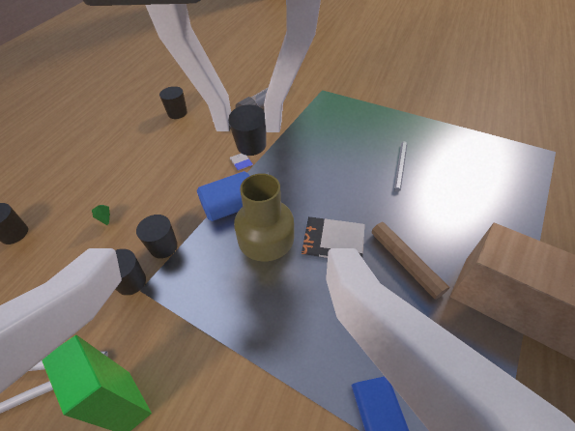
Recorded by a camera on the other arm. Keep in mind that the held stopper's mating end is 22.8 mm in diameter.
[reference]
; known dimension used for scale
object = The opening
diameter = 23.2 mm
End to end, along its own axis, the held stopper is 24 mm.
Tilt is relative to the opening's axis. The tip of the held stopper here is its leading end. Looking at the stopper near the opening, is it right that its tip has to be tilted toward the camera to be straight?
Yes
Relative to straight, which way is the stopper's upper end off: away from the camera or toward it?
Its upper end is off toward the camera.
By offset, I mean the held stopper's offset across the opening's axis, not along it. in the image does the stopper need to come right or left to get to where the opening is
right
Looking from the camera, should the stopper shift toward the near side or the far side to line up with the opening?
Near side
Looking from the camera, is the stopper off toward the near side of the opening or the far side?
Far side
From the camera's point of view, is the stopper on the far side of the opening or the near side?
The far side
